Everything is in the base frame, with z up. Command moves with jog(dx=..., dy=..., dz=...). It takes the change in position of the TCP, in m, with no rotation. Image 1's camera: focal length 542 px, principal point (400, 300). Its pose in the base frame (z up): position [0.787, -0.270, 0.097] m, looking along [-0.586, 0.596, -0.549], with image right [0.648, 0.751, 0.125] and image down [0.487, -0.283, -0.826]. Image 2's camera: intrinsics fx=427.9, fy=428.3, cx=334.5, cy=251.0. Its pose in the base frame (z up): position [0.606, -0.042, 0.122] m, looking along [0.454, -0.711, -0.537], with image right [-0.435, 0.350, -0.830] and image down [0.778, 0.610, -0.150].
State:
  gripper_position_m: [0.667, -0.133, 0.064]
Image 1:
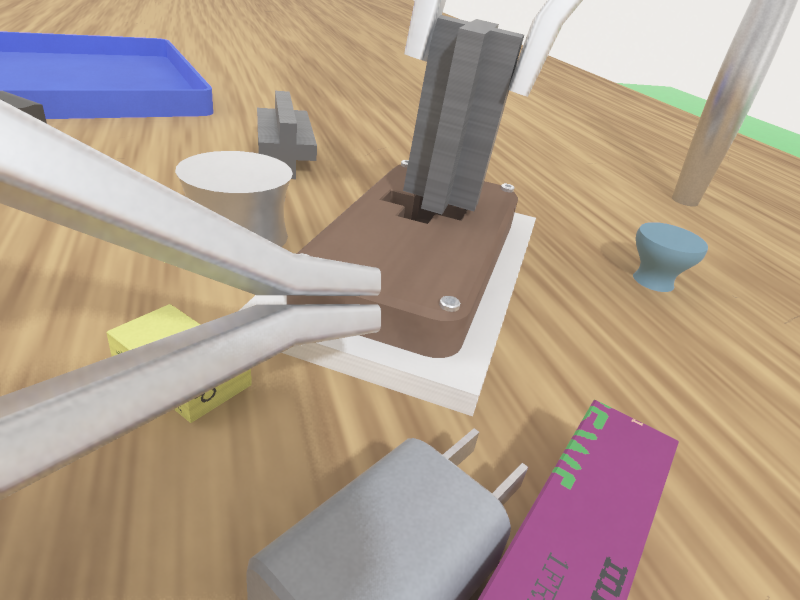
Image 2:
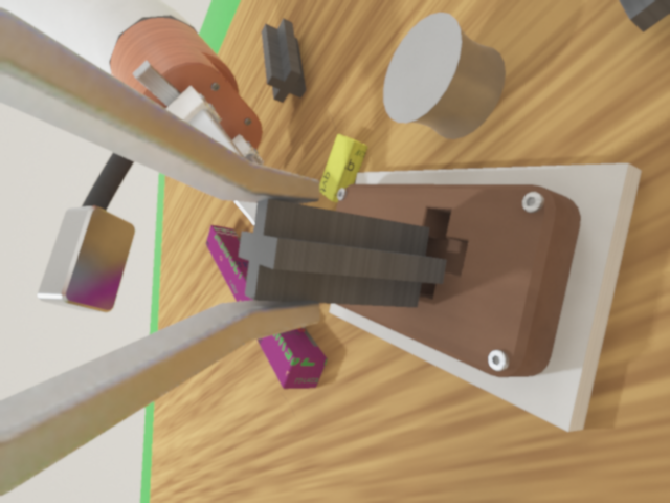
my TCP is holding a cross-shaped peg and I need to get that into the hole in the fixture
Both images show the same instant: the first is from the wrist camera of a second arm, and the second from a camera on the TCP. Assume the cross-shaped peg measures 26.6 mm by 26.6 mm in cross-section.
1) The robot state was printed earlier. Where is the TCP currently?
[0.667, -0.133, 0.064]
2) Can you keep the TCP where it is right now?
jog(dx=0.000, dy=0.000, dz=0.000)
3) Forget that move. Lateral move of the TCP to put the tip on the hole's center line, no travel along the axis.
jog(dx=-0.005, dy=-0.003, dz=0.000)
